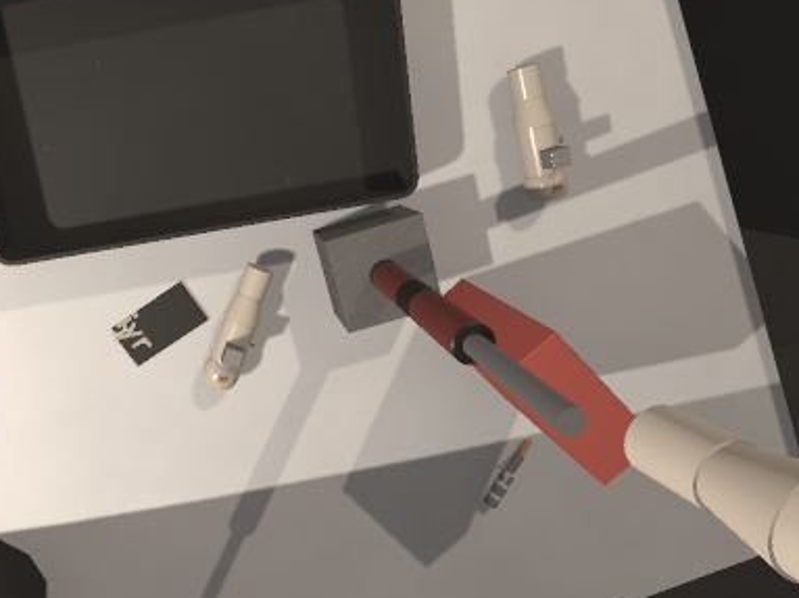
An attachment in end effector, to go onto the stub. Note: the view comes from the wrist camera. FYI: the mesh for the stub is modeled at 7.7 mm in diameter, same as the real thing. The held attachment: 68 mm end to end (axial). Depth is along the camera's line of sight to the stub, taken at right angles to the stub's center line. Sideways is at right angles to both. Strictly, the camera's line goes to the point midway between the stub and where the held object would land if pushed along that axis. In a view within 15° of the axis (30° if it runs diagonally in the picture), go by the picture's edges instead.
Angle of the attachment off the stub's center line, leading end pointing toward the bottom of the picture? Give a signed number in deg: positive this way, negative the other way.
6

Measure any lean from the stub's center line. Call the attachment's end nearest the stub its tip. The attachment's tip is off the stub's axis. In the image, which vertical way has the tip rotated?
Down

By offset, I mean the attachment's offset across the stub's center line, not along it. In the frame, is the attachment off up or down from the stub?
up

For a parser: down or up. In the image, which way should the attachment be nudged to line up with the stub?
down

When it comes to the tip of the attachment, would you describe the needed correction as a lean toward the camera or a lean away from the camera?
Away

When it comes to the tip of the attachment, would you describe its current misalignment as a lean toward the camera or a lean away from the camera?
Toward
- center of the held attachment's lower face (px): [655, 437]
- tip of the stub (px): [572, 422]
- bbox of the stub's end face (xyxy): [556, 407, 587, 436]
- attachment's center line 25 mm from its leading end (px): [790, 510]
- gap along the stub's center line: 20 mm
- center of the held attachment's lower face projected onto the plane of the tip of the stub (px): [590, 393]
